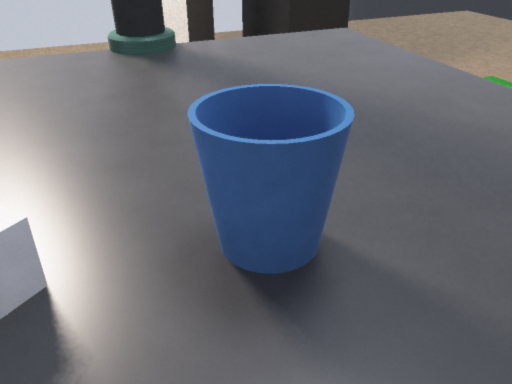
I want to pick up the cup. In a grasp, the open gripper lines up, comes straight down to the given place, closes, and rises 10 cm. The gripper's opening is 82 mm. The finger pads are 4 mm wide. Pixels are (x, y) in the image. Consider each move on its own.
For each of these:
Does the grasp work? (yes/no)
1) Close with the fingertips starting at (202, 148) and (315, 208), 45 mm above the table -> yes
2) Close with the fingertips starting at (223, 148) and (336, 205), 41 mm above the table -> yes
